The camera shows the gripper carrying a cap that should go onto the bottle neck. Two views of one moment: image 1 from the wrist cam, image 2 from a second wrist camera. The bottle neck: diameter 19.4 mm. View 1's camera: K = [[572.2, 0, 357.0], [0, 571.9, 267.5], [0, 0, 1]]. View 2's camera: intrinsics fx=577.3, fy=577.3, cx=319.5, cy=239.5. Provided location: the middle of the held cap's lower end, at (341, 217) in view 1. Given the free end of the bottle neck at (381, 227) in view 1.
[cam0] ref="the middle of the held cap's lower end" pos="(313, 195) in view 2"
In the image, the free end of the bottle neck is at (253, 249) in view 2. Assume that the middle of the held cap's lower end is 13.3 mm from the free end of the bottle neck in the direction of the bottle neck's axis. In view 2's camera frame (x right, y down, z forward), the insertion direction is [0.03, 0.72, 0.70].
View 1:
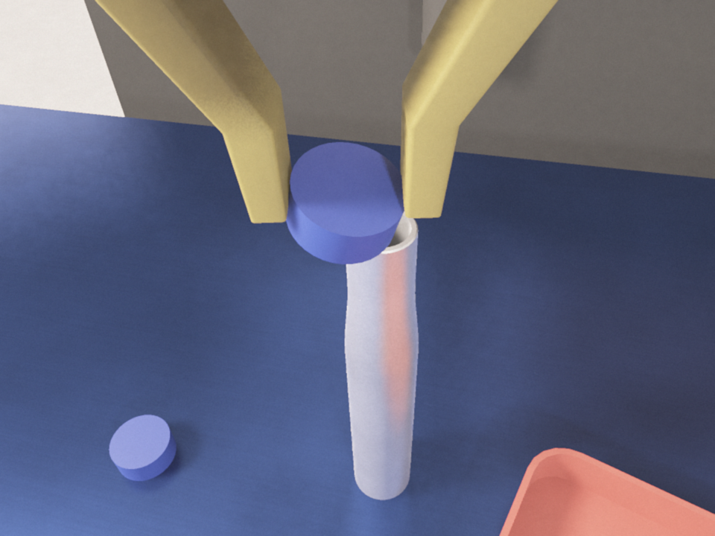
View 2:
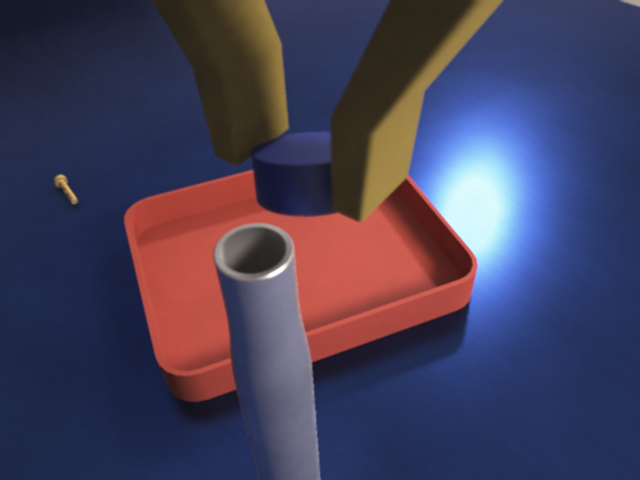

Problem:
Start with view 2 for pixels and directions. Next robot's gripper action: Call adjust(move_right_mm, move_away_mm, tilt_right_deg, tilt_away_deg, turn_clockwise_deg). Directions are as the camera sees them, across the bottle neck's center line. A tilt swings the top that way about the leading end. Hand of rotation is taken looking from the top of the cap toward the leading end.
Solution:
adjust(-15.1, -1.9, -1, -19, 0)
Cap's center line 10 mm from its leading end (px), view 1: (348, 190)
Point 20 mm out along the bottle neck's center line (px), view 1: (380, 163)
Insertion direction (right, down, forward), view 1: [0.03, 0.72, 0.70]
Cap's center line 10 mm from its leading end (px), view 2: (310, 152)
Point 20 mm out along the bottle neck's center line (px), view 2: (243, 183)
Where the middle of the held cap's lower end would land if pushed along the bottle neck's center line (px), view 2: (315, 237)
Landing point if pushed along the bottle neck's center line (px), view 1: (343, 259)
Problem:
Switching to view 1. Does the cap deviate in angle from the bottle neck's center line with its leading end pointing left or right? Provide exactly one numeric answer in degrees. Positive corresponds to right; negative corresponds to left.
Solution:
-13
